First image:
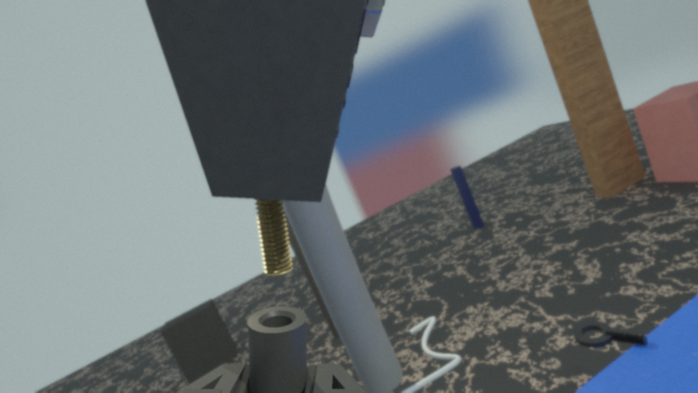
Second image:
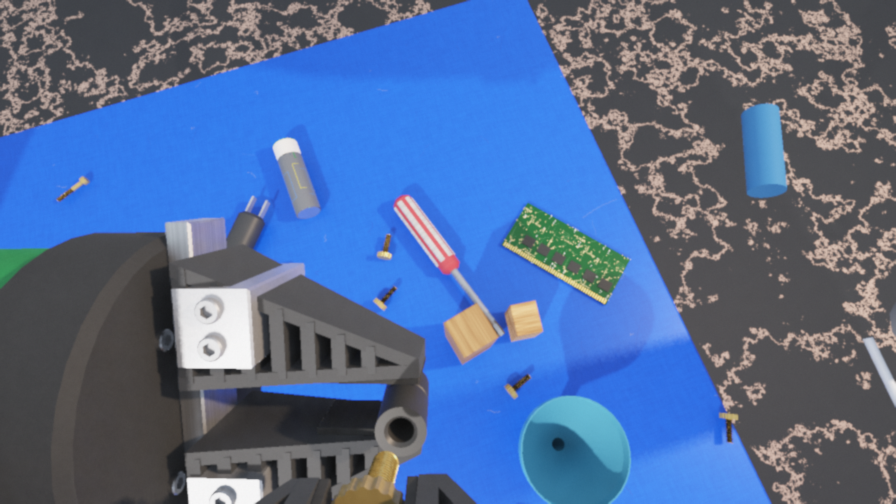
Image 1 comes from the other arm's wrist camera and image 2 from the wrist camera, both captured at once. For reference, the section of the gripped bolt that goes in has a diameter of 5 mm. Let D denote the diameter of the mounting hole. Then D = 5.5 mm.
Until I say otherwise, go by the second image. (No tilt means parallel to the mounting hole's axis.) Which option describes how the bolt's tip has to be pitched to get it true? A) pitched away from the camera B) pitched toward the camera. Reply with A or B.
B
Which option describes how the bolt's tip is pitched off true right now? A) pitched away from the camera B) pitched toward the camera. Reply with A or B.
A
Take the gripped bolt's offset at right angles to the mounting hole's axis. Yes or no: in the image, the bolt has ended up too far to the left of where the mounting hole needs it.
Yes
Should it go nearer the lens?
Yes
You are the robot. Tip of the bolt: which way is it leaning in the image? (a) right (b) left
a
